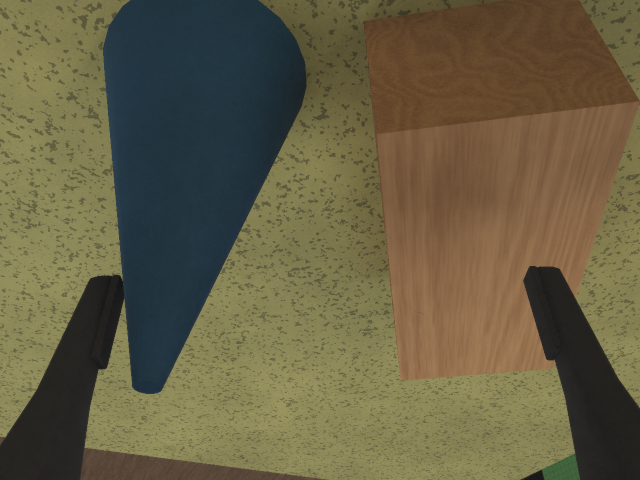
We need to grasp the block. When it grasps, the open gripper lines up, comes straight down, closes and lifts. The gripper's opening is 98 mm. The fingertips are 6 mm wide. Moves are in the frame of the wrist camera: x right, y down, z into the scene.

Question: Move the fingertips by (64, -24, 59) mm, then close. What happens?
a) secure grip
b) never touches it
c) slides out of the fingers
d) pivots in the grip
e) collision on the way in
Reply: a

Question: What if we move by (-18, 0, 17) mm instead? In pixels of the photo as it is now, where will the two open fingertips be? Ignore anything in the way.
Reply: (79, 276) and (439, 269)

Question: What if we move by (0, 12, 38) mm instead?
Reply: (165, 311) and (482, 304)

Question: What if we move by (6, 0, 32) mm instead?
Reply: (178, 273) and (506, 266)

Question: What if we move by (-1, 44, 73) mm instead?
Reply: (188, 387) and (453, 381)

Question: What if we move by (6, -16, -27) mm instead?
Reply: (110, 211) and (607, 201)
